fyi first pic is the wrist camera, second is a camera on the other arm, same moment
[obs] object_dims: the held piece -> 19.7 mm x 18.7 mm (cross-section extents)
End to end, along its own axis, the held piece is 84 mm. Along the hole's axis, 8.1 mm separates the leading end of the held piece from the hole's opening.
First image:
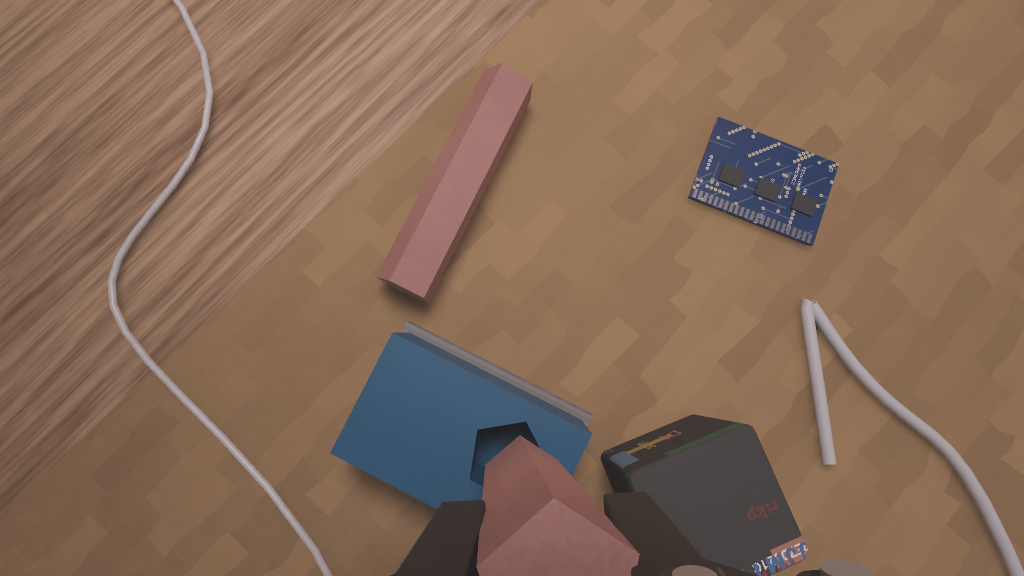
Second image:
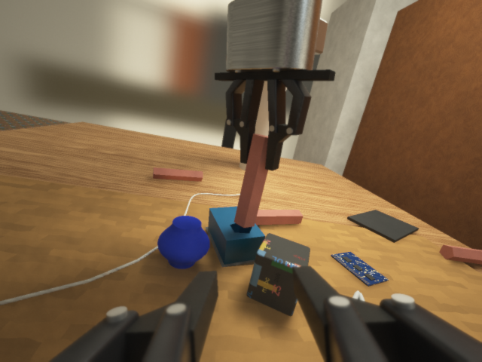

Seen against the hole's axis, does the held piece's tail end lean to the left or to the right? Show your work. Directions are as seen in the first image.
Tip at (522, 474)
50 mm back along its center line: (537, 519)
If it were straight, that would be at (524, 547)
The difference has a component of 12.7 px to the right
At about 5.58 px/mm, that's 12.7 / 5.58 = 2.3 mm
Its tail end leans asin(2.3 / 50) = 3° that way, so its tip points to the left
Final answer: right
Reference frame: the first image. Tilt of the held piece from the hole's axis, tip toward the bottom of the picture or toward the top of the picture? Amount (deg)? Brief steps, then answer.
Tip at (522, 474)
50 mm back along its center line: (537, 519)
If it were straight, that would be at (524, 547)
The difference has a component of 27.5 px toward the top of the picture
At about 5.76 px/mm, that's 27.5 / 5.76 = 4.8 mm
Its tail end leans asin(4.8 / 50) = 6° that way, so its tip points toward the bottom of the picture
Final answer: down, 6°
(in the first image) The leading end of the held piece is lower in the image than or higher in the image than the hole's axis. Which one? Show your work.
Tip at (522, 474), hole at (507, 459)
Gap along the axis ≈ 8.1 mm
Pushed straight in, it lands at (521, 467)
Its miss has a component of 7.1 px toward the bottom of the picture
Scale that way ≈ 3.57 px/mm
Offset = 7.1 / 3.57 = 2.0 mm
Final answer: lower
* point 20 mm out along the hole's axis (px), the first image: (505, 478)
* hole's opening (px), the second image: (241, 227)
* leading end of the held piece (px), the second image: (244, 222)
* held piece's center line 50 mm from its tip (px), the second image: (255, 173)
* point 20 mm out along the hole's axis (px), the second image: (243, 209)
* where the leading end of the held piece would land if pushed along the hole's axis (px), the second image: (243, 230)
